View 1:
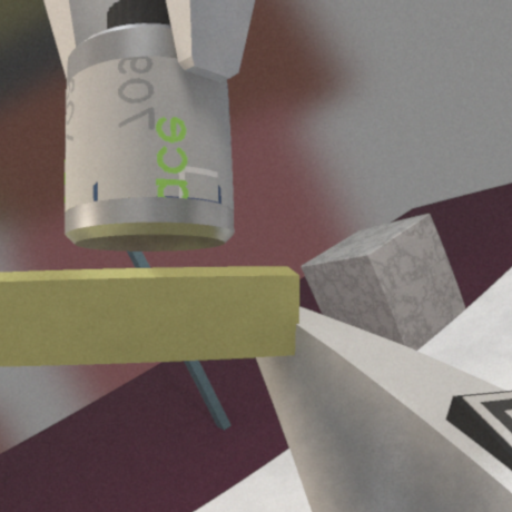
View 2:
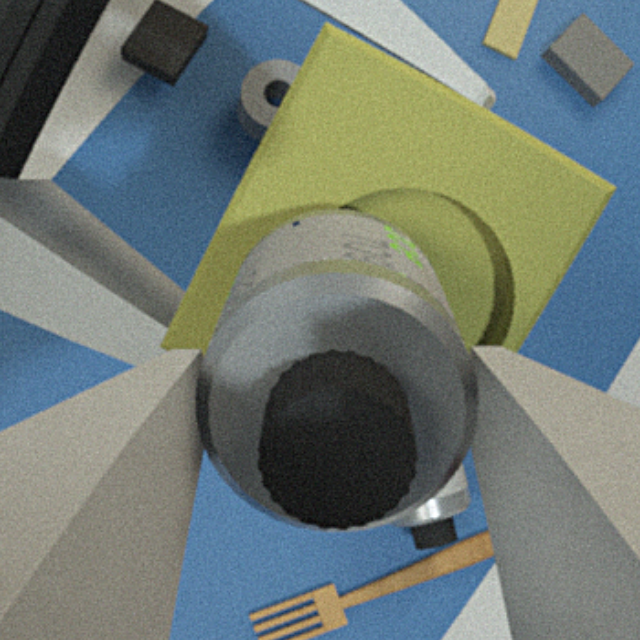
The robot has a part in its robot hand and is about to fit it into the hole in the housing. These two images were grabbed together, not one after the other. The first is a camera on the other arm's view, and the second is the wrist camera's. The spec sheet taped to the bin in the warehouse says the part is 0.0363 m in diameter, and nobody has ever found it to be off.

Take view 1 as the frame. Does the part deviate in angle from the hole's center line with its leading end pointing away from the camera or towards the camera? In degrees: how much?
3° towards
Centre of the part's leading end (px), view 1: (149, 244)
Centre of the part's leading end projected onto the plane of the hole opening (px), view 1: (150, 270)
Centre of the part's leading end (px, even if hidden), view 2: (336, 310)
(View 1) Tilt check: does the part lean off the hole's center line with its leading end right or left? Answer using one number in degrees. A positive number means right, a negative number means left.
-1
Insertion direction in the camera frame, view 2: [0.01, -0.34, 0.94]
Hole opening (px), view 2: (403, 299)
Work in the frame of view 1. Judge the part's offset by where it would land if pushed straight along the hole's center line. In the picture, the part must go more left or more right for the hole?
More left
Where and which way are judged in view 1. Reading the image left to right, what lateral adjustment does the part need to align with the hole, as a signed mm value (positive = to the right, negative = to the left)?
-7.1 mm
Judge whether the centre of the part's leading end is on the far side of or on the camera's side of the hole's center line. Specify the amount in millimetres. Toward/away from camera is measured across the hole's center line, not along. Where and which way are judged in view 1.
9.6 mm to the camera's side
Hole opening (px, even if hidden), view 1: (118, 271)
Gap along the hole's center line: 5.7 mm
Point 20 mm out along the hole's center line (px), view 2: (409, 332)
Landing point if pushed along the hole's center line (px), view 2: (336, 302)
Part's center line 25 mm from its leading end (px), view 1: (148, 133)
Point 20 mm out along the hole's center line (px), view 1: (116, 187)
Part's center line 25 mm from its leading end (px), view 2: (336, 362)
